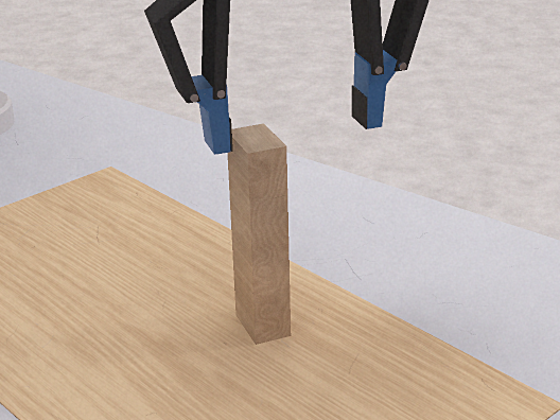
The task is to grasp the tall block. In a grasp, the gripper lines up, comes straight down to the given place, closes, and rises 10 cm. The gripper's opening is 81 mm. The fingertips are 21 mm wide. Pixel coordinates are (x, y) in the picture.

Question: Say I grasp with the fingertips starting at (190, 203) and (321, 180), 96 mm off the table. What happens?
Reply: It's held firmly, and lifts cleanly.
